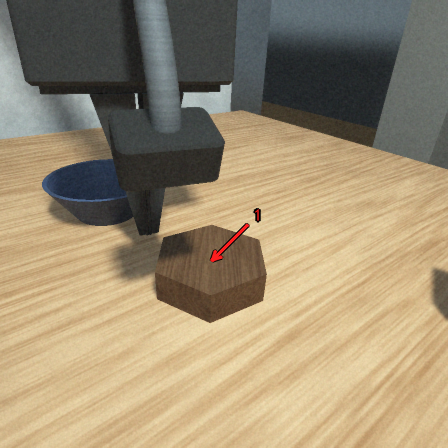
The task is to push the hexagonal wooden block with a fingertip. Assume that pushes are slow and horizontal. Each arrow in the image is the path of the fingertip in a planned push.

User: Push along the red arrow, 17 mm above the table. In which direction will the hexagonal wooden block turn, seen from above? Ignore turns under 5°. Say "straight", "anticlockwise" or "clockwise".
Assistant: straight
